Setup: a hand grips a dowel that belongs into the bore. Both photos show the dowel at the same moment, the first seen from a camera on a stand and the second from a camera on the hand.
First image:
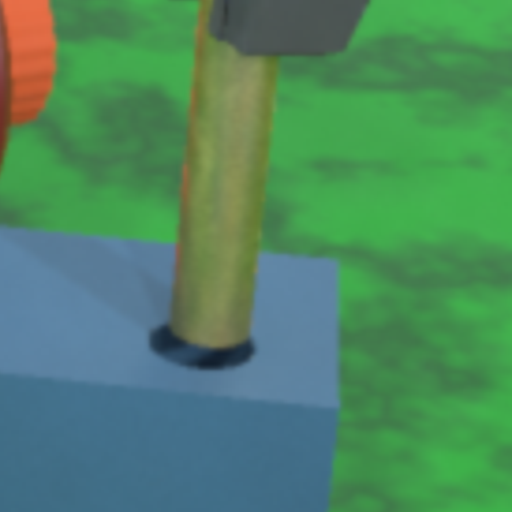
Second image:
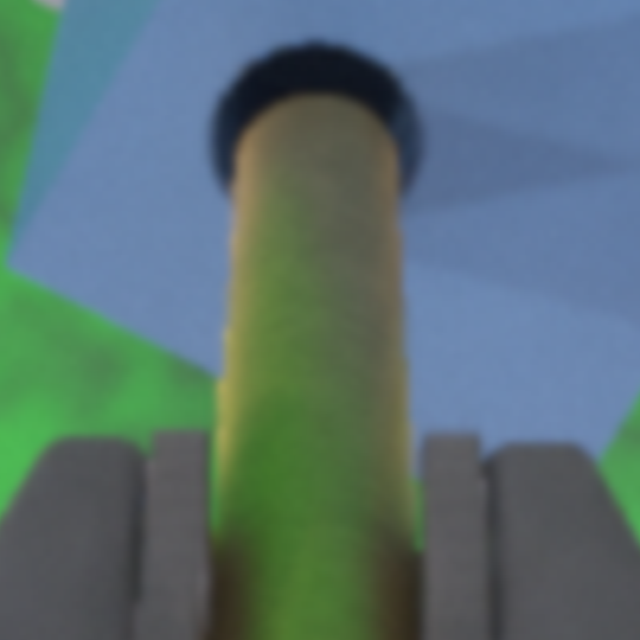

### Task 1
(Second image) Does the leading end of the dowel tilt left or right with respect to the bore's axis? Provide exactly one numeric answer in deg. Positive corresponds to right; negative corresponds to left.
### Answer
0
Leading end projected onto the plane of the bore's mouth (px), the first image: [208, 341]
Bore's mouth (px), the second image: [316, 142]
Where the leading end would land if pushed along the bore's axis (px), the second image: [317, 158]
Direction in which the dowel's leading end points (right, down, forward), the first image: [-0.01, 0.92, 0.39]
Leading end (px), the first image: [209, 327]
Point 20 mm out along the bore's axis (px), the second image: [313, 325]
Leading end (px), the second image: [317, 171]

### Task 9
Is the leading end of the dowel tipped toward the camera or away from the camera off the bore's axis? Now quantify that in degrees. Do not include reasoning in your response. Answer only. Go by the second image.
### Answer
0°
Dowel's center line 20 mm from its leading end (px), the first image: [226, 156]
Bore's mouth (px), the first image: [201, 342]
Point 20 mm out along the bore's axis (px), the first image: [217, 172]

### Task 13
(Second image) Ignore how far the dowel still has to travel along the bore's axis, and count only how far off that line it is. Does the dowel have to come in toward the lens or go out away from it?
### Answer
in

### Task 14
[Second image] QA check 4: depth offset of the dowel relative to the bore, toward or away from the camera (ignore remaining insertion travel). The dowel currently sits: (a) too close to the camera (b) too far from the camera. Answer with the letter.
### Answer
b
